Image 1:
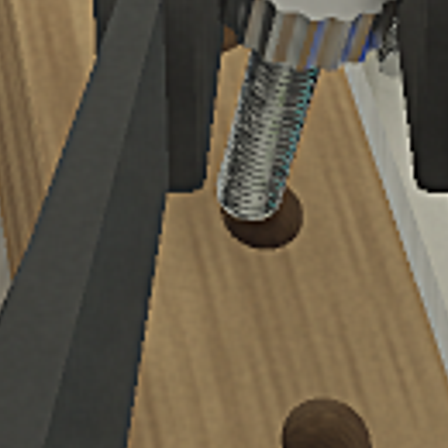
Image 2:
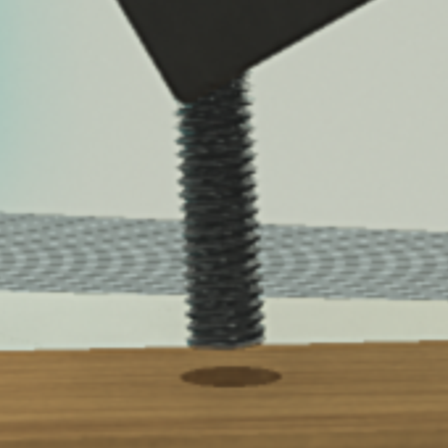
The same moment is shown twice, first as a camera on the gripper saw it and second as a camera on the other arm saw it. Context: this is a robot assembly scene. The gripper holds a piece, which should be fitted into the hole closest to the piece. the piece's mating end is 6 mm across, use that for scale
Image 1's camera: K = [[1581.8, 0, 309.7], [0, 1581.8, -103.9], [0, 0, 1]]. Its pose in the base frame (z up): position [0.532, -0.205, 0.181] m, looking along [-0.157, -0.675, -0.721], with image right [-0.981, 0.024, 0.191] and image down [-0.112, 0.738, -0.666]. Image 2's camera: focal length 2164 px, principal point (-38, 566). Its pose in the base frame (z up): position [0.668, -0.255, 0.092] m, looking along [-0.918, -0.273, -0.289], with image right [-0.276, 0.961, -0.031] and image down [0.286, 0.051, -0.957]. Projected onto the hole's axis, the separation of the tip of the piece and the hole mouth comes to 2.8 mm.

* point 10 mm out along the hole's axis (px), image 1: (282, 151)
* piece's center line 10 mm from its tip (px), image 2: (219, 206)
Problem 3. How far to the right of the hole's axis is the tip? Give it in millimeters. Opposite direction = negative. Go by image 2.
0
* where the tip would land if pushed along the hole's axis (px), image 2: (226, 381)
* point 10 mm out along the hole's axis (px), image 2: (231, 241)
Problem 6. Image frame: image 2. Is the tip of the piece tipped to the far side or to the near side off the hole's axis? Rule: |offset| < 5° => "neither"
neither
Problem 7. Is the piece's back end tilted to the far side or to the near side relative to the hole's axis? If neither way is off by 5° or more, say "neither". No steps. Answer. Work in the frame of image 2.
neither
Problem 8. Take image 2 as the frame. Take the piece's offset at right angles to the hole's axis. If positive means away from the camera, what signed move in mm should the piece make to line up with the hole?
+2 mm
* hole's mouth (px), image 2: (230, 376)
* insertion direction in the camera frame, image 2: [0.03, 0.96, 0.29]
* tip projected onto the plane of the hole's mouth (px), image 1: (242, 211)
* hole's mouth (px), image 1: (262, 212)
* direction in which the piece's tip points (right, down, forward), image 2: [0.09, 0.96, 0.27]
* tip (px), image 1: (247, 194)
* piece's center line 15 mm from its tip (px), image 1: (277, 88)
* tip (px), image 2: (226, 343)
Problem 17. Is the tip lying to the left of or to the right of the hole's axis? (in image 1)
left
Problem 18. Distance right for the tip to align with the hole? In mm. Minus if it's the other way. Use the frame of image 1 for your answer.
2
